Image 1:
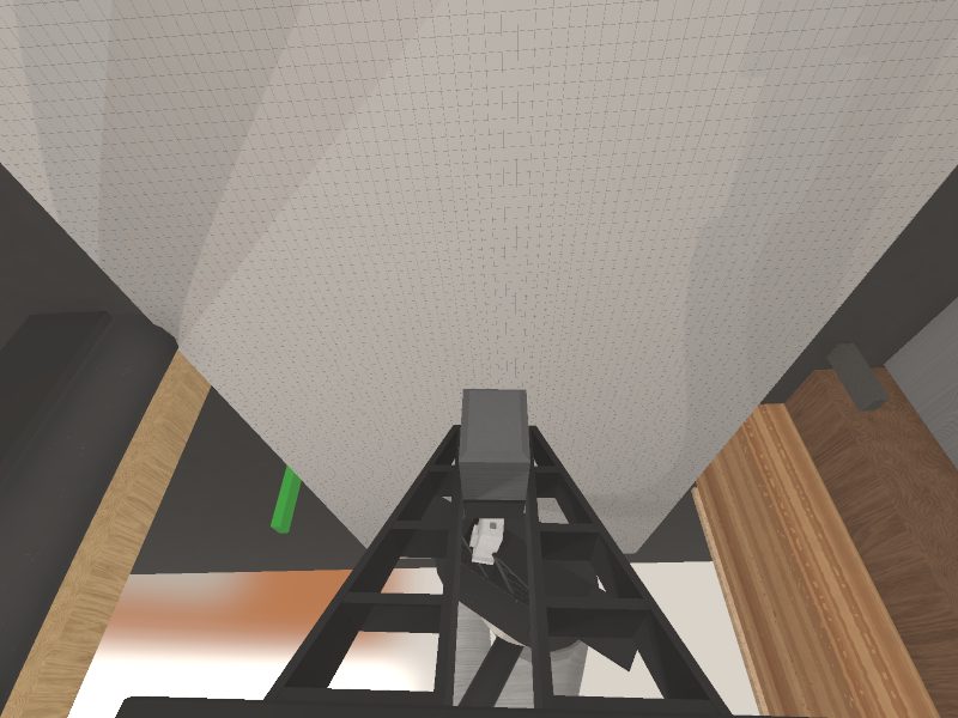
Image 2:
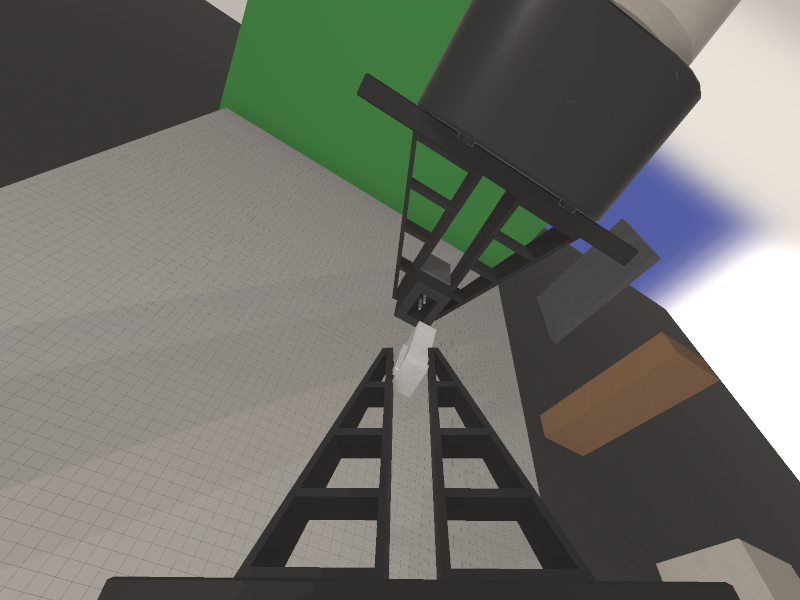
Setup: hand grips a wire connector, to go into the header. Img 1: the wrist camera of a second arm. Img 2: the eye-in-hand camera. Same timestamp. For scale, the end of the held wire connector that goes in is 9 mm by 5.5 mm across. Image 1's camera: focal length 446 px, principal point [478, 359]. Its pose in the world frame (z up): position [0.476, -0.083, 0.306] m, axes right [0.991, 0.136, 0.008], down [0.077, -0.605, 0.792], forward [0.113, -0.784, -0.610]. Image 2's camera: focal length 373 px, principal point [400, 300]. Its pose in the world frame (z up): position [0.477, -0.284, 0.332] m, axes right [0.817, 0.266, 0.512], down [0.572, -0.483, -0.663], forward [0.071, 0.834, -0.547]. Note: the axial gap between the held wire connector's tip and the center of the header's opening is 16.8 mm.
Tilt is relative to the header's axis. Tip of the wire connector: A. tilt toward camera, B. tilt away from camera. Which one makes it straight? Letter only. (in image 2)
A

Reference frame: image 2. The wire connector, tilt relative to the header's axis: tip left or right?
right

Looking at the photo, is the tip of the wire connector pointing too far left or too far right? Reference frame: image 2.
It's pointing too far right.

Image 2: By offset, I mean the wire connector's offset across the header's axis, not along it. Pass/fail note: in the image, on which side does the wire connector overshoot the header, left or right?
Right

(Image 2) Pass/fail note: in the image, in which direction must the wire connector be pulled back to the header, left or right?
Left

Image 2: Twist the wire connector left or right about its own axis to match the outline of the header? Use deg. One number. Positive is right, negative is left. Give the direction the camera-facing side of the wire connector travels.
6

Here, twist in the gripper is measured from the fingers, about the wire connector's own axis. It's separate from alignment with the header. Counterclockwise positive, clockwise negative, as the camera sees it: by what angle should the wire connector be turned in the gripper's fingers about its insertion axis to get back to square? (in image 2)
26°

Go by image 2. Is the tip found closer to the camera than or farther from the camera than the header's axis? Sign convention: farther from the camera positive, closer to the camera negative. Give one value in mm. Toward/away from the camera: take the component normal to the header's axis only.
-1

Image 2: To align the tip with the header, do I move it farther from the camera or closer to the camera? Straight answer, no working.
farther

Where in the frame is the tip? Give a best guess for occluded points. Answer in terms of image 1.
[493, 519]

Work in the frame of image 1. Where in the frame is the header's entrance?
[494, 484]

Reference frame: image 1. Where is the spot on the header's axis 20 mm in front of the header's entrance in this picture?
[494, 518]

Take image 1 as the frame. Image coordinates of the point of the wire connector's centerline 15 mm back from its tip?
[486, 539]

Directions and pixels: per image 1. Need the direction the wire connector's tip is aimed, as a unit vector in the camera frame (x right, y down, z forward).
[0.11, -0.64, -0.76]

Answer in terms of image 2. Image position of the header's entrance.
[421, 308]

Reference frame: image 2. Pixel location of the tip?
[421, 335]

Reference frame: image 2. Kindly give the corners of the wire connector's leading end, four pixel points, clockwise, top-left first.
[419, 320], [436, 329], [422, 350], [406, 342]

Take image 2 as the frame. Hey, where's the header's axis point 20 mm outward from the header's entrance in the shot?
[418, 346]

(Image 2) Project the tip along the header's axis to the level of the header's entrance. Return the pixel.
[423, 304]

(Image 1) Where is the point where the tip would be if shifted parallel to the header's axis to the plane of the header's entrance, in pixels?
[493, 491]

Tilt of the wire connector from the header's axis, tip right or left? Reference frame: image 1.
right

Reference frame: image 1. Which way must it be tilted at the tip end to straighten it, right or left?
left

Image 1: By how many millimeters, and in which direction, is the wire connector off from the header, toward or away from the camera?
2 mm toward the camera

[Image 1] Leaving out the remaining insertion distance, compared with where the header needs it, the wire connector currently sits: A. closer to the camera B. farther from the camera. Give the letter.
A
